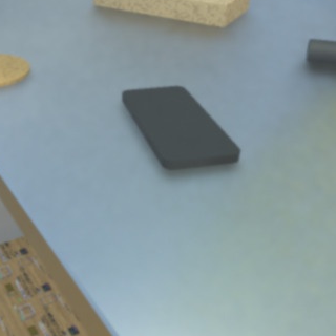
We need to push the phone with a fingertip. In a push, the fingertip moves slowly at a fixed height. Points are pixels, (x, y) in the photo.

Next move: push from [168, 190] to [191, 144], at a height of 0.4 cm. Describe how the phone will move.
It slides, and turns counterclockwise by about 5° (seen from above).

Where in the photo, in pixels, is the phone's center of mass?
[174, 122]

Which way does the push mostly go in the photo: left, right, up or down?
up
